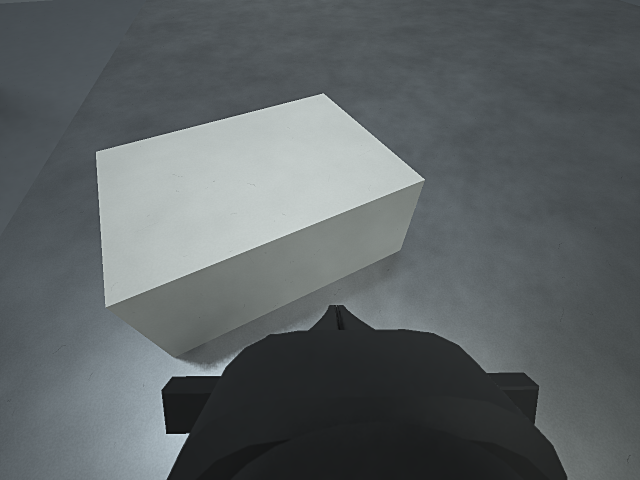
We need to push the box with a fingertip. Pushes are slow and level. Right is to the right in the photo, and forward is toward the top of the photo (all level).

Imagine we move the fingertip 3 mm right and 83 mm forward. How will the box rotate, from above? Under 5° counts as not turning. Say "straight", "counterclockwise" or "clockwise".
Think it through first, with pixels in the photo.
The push goes from [336, 310] to [337, 183].
In the photo, it goes mostly up.
The center of mass is at [260, 204]. Projected to the push's height, it's at [255, 186].
The push's line passes right of the center of mass.
Pushing up, right of the center of mass, turns it counterclockwise.
Answer: counterclockwise

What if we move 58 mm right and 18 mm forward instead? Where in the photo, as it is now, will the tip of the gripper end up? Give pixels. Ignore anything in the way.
[458, 273]

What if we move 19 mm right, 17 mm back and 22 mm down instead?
[378, 365]

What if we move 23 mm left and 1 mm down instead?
[283, 312]

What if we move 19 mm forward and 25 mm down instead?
[333, 297]

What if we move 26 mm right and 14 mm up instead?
[403, 293]

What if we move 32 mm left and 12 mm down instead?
[265, 321]

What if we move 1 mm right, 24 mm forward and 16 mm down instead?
[335, 280]
